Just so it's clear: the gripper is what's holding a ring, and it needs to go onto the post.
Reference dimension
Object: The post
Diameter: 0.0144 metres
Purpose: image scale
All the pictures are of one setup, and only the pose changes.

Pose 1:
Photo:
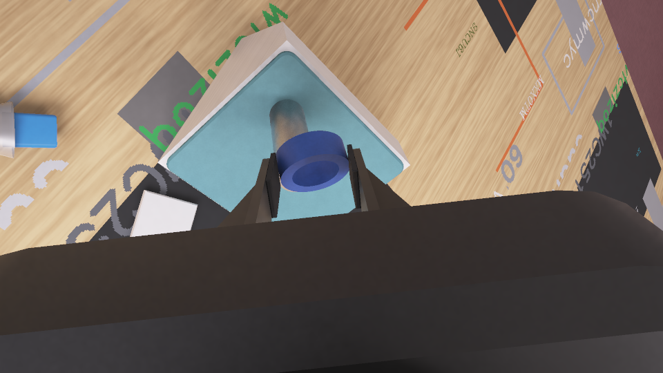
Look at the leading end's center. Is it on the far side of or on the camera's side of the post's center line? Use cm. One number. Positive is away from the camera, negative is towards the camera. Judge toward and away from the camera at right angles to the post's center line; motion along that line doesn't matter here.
-1.3
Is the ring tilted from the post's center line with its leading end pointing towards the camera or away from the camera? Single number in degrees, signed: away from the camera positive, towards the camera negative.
-25
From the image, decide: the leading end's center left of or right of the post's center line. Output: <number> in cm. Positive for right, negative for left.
+0.5
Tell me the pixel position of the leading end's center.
(309, 150)
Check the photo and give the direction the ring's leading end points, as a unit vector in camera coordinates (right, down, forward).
[-0.25, -0.86, 0.45]

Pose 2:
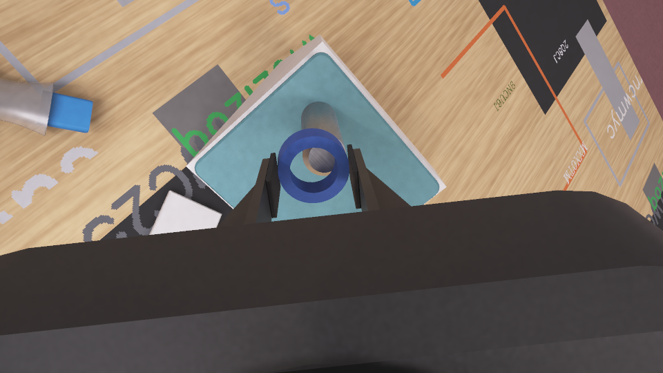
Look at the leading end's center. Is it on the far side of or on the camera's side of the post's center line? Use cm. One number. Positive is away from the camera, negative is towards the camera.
0.0
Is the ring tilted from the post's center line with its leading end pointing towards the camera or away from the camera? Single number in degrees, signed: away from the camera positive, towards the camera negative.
0
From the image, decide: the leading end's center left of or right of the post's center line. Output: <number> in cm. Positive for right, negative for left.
-0.4
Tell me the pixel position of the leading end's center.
(311, 160)
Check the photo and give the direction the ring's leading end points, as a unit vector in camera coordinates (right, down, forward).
[-0.12, -0.39, 0.91]

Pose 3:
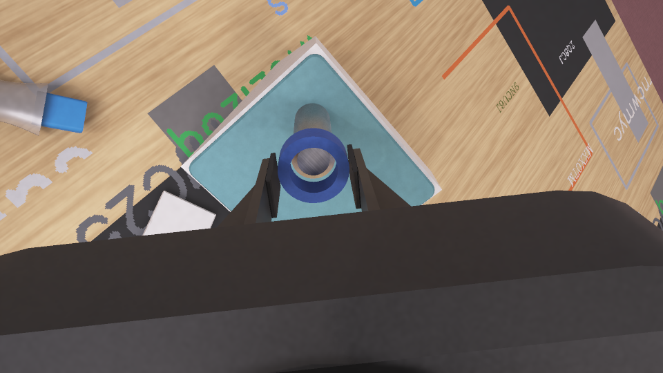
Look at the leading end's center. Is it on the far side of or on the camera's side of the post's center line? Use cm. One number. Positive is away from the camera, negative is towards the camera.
0.0
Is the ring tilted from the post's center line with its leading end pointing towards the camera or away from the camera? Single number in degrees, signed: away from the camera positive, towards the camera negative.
0
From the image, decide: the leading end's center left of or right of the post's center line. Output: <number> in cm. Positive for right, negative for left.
0.0
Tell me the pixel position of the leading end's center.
(313, 160)
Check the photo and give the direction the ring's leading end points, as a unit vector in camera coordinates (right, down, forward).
[-0.04, -0.41, 0.91]

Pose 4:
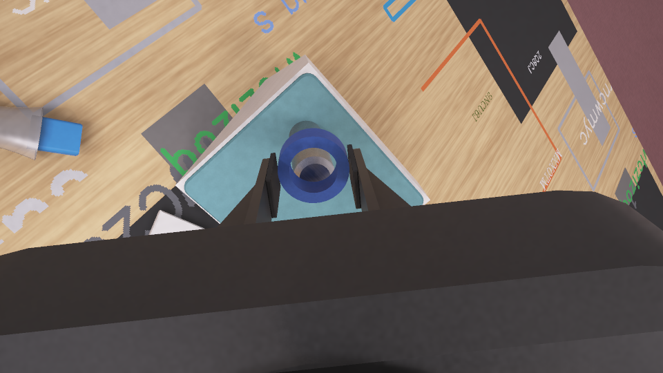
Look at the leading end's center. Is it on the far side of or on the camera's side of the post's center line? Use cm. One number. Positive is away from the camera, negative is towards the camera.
-0.7
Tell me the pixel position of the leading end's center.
(313, 160)
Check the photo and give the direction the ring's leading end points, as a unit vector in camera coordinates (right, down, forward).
[-0.04, -0.41, 0.91]
